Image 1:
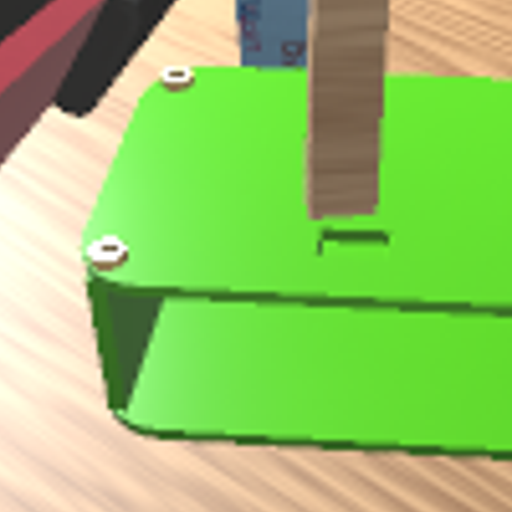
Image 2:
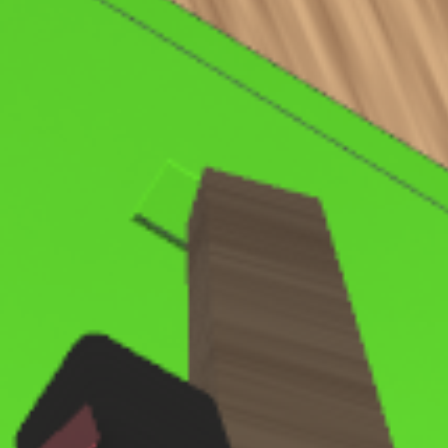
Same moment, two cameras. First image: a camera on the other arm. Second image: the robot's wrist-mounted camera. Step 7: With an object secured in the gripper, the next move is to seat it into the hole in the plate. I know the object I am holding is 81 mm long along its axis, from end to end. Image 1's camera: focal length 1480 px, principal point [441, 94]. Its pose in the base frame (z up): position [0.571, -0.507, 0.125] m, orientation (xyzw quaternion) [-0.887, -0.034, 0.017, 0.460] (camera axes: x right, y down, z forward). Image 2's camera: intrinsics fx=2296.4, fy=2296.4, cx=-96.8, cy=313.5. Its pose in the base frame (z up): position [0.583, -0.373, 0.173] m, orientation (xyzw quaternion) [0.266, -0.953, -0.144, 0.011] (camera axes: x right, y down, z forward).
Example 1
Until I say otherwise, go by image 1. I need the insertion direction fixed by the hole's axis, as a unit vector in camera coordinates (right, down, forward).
[0.00, 0.82, 0.58]

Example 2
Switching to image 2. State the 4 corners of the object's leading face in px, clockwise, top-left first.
[204, 165], [320, 198], [301, 256], [186, 224]

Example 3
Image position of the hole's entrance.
[201, 220]

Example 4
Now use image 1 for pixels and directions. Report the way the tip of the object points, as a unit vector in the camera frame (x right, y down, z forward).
[-0.07, 0.81, 0.58]

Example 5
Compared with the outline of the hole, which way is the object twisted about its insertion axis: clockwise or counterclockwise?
It's twisted counterclockwise.

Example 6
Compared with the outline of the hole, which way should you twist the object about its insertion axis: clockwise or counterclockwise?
Twist it clockwise.

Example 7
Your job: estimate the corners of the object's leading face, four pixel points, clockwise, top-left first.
[304, 197], [371, 192], [377, 214], [309, 219]

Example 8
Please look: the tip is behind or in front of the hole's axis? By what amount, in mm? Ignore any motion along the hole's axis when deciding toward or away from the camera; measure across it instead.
4.6 mm in front

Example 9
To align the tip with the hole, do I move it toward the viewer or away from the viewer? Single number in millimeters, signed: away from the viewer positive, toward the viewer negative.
+4.6

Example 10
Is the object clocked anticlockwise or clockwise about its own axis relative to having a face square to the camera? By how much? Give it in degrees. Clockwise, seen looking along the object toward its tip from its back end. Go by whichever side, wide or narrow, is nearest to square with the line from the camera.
Unclear from this view: probably between 8° clockwise and 21° anticlockwise. A closer look or another angle would help.

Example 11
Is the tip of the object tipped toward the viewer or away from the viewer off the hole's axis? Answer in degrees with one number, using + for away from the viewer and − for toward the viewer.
+1

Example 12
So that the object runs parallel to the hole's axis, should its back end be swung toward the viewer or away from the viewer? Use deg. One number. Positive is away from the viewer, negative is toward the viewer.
+1

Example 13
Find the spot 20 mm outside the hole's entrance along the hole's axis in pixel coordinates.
[349, 137]

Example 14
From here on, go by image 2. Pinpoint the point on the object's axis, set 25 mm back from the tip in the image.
[263, 282]

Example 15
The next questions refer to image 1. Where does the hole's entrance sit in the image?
[354, 243]

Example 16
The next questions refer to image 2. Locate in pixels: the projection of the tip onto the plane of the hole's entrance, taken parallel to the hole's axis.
[241, 180]

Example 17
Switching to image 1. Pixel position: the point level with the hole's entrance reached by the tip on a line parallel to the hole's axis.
[343, 264]

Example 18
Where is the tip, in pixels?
[340, 205]

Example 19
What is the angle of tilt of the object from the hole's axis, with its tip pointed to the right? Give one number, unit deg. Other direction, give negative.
-4

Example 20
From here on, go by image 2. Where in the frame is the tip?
[253, 211]

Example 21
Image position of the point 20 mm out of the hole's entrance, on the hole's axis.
[218, 282]

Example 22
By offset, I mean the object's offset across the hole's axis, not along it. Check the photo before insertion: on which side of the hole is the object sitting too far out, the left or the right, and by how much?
The right, 3.3 mm

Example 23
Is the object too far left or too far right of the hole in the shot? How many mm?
Right, 3.3 mm
